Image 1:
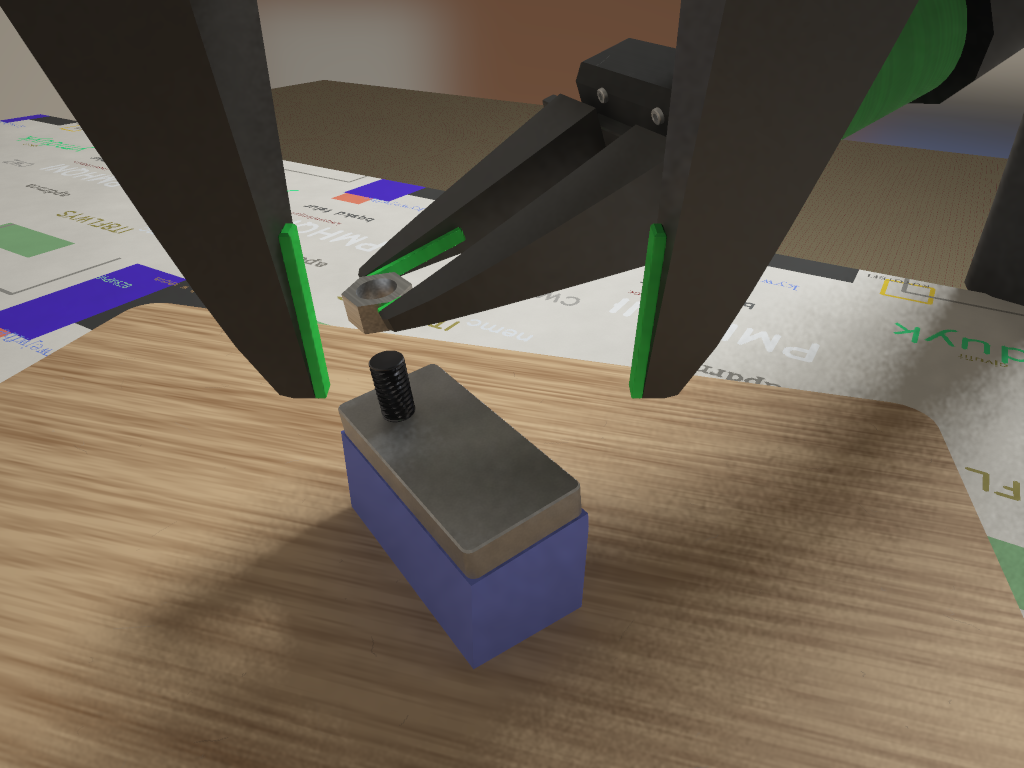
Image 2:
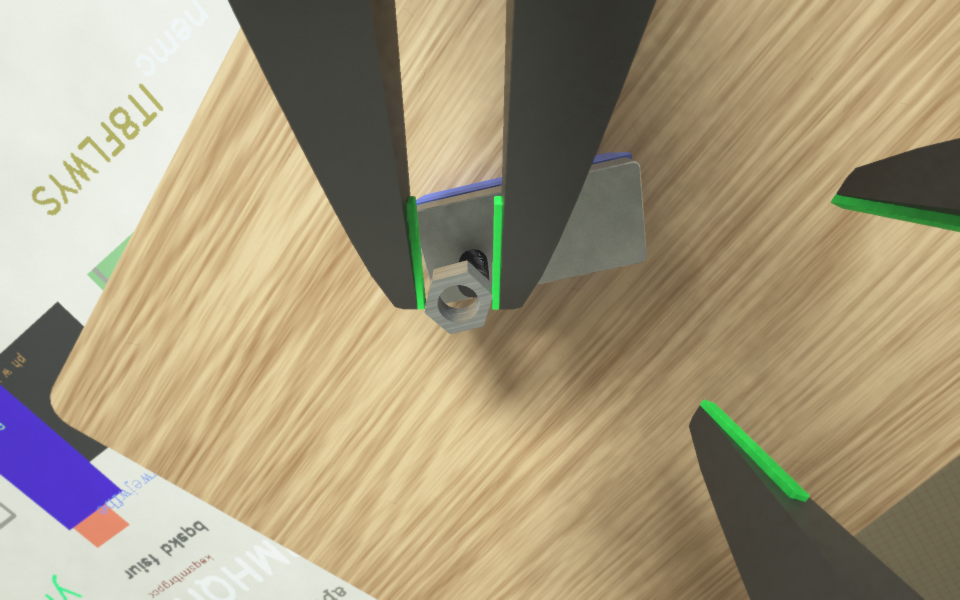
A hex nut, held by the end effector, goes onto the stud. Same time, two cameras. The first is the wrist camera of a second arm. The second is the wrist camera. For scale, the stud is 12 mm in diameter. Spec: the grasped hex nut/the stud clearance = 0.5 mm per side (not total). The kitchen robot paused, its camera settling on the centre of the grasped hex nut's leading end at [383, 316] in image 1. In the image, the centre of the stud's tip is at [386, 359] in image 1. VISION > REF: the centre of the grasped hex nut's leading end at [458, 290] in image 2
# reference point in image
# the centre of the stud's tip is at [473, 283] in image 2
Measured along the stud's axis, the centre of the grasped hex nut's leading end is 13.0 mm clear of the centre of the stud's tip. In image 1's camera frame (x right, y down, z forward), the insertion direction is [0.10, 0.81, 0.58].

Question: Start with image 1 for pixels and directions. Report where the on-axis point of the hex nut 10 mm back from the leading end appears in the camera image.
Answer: [376, 289]
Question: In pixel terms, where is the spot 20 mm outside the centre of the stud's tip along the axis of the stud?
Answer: [373, 306]
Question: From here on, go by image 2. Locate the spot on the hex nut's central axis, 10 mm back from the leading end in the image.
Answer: [458, 303]
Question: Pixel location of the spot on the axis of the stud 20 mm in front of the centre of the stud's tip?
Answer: [472, 307]
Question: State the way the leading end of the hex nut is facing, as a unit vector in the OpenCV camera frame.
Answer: [-0.04, -0.43, 0.90]
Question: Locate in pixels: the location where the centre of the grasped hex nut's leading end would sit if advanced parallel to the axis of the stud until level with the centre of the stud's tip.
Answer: [459, 276]
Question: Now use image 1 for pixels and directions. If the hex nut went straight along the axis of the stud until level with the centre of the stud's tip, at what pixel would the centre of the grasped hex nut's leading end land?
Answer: [391, 350]
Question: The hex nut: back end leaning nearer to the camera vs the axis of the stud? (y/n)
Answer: yes
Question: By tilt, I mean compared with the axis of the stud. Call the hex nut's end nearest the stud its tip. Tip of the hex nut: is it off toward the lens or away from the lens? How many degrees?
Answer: Away from the lens, 1.6°
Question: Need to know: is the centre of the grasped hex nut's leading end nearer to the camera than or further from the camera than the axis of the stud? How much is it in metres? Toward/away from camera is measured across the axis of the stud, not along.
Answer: further, 0.005 m
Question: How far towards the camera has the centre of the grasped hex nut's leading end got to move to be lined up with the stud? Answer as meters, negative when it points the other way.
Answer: 0.005
